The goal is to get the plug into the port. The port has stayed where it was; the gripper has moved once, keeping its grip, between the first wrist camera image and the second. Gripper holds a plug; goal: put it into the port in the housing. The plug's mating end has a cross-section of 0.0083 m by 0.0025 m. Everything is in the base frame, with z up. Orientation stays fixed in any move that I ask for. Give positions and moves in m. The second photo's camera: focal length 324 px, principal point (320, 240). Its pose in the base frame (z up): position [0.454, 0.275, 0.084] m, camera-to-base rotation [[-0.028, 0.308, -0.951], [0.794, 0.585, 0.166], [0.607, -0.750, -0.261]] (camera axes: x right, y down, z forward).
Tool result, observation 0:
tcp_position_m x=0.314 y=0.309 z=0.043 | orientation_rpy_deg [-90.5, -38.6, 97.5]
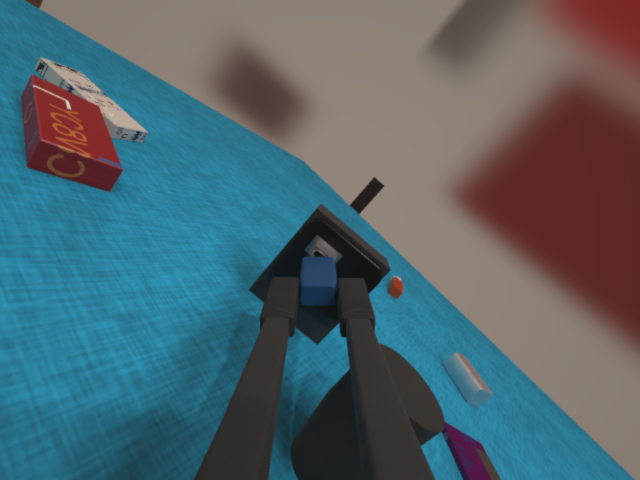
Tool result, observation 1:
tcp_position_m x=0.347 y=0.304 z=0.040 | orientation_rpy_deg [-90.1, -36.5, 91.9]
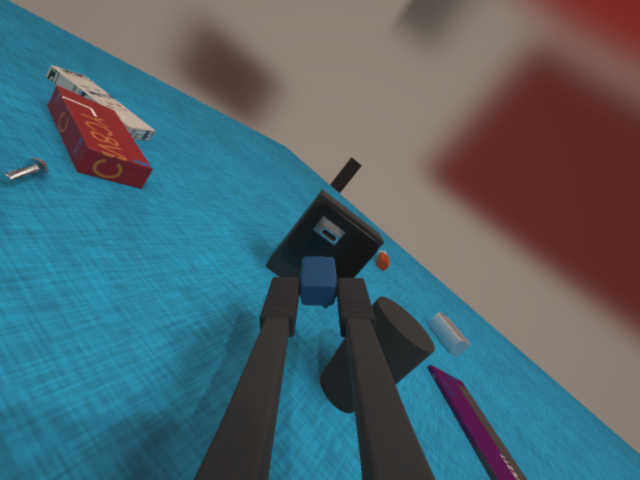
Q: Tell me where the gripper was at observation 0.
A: x=0.314 y=0.309 z=0.043
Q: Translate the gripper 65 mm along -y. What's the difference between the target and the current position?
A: x=0.000 y=-0.065 z=0.000
